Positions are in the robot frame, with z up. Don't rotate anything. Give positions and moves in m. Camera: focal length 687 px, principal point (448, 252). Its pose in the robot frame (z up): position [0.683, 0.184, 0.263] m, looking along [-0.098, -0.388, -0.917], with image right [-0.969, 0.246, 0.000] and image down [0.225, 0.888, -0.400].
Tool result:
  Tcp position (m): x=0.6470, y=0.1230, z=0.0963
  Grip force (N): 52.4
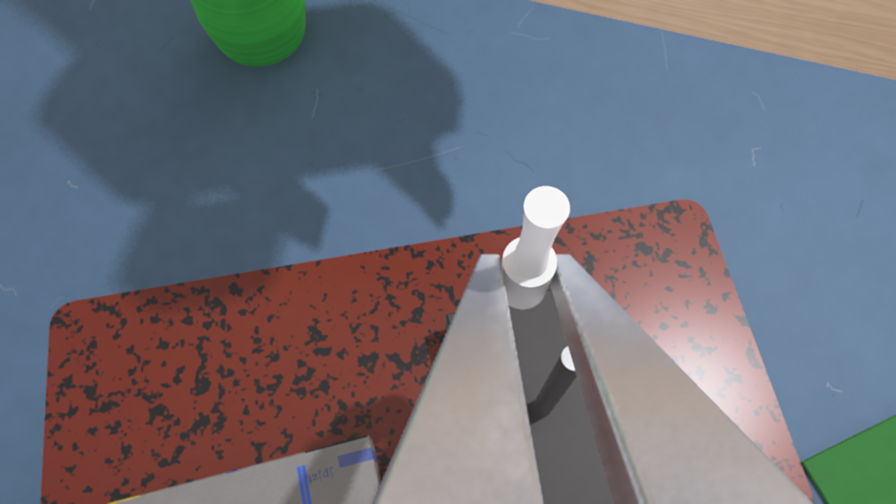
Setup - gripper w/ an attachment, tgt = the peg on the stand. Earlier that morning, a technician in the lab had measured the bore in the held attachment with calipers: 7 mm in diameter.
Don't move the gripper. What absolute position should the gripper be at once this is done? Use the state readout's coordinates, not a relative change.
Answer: x=0.6470, y=0.1230, z=0.0963
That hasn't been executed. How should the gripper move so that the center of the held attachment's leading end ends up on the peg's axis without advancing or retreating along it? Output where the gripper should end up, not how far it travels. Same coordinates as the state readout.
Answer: x=0.6391, y=0.1450, z=0.0963
